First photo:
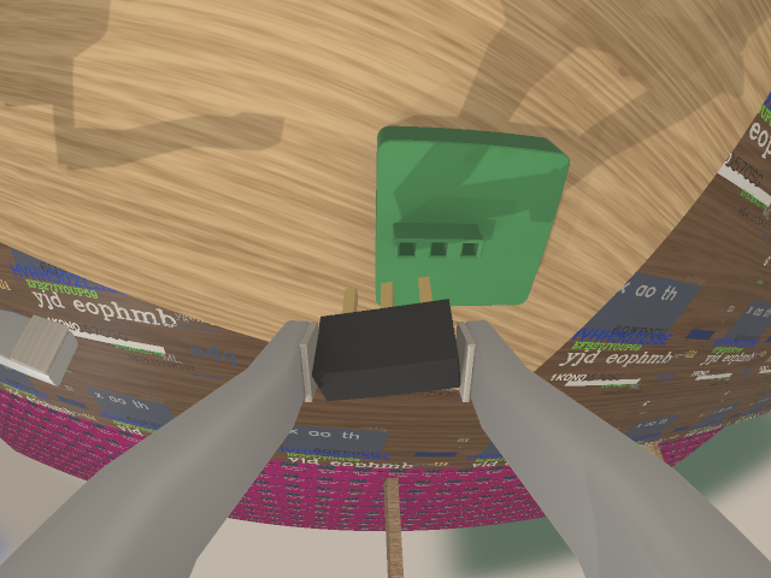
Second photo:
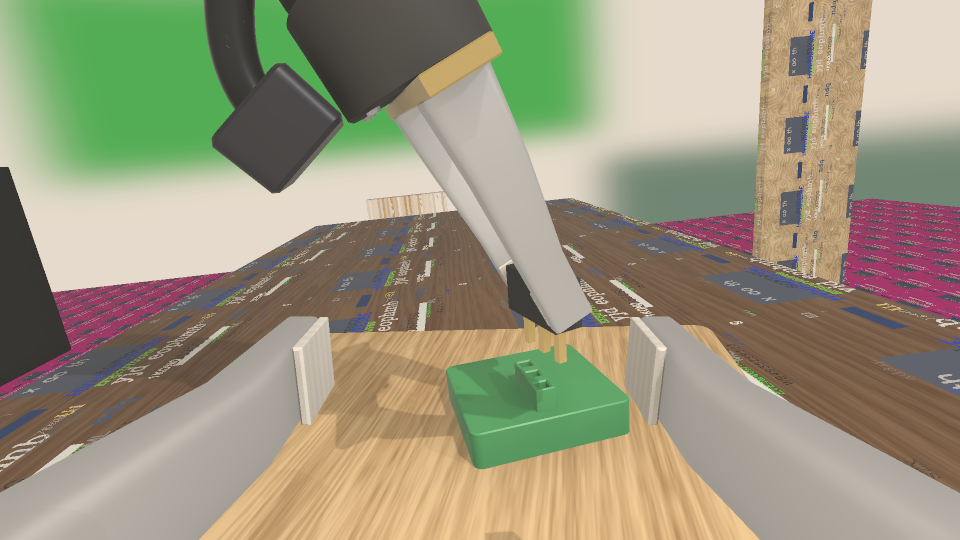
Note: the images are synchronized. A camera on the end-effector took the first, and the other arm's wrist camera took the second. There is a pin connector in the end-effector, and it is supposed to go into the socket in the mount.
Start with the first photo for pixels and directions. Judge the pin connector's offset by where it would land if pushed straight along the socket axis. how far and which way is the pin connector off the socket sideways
20 mm left
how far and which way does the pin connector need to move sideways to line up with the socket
20 mm right
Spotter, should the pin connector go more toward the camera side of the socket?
No
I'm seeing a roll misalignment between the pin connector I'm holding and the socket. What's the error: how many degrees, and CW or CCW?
13° CCW
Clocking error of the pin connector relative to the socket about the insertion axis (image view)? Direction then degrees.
CCW 13 deg
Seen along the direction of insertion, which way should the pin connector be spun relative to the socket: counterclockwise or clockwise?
It should be spun clockwise.
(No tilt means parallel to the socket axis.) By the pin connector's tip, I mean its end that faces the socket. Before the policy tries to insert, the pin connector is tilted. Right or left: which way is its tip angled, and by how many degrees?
Right, 2 degrees
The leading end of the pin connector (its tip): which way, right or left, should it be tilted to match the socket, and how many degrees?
Left, 2°
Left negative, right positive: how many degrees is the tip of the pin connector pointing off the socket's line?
2°
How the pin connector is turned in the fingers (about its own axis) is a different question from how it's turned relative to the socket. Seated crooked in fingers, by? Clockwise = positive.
-11°
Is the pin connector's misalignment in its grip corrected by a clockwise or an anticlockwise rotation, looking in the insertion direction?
Clockwise
